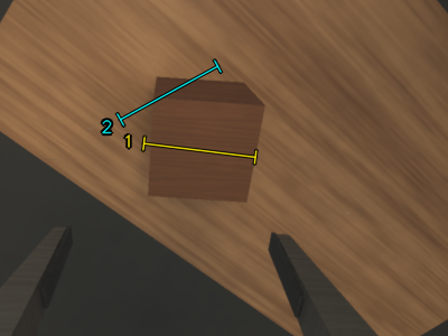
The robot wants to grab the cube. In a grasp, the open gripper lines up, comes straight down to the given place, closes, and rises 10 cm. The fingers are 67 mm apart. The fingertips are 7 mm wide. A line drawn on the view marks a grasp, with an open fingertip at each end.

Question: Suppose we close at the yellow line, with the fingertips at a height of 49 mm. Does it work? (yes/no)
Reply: yes
